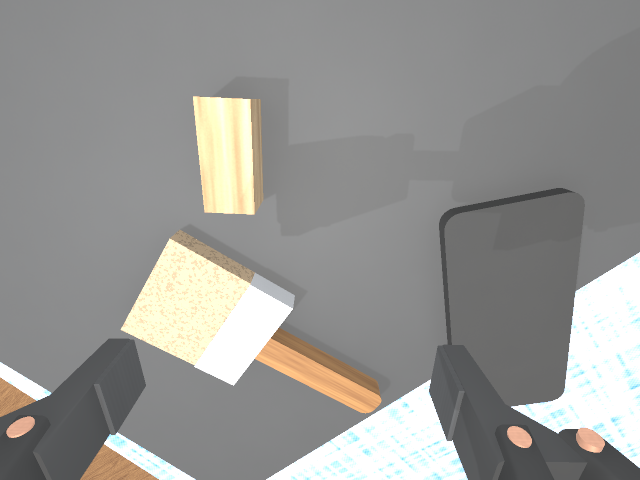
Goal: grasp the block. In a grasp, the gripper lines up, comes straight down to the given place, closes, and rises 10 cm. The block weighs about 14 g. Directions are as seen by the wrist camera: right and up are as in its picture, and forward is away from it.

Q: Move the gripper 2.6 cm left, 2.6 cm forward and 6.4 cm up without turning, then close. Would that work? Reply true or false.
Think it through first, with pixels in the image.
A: Open fingertips: (110, 176) and (343, 181)
Their height above the table: 3.0 cm
Way in: clear.
Between the pads: nothing. They close 0.7 cm short of it.
Answer: false

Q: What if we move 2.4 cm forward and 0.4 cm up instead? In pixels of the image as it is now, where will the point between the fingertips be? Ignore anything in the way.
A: (292, 331)

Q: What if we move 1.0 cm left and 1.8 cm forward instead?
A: (264, 347)
